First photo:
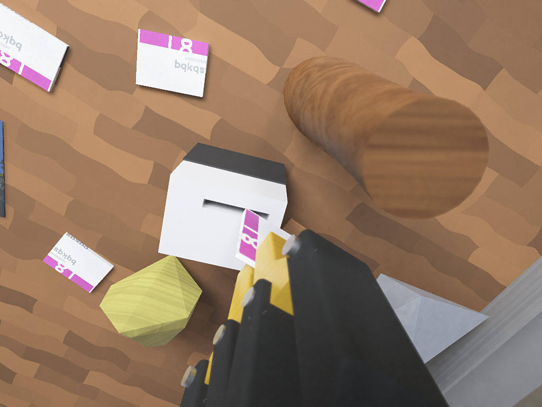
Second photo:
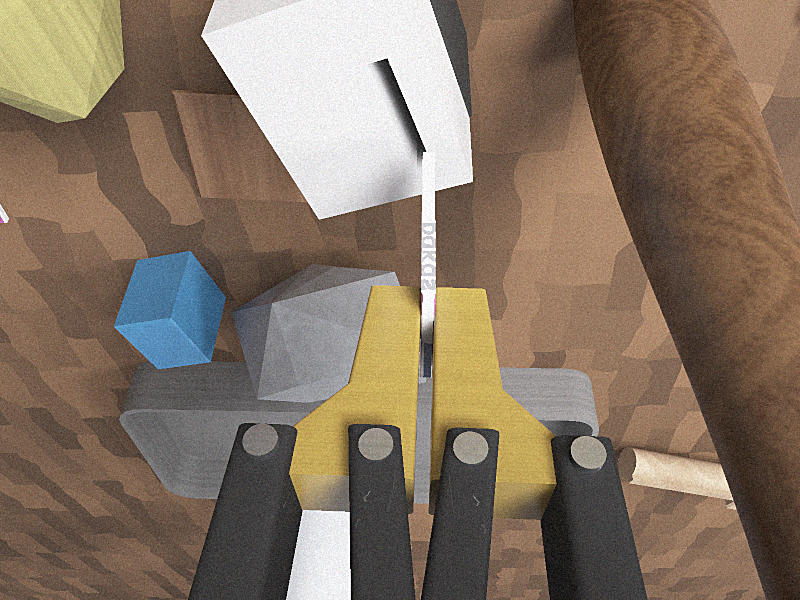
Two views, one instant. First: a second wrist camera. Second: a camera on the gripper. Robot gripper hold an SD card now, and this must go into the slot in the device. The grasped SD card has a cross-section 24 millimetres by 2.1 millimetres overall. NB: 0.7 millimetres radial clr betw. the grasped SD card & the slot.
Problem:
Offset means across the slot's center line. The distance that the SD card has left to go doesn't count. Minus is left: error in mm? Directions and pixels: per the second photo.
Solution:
4.7 mm

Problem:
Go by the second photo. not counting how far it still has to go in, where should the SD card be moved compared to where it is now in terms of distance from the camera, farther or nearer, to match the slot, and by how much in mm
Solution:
nearer, 13.6 mm

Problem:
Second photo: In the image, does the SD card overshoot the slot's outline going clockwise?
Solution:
Yes.

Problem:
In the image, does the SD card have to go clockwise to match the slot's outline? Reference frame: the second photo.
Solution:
No.
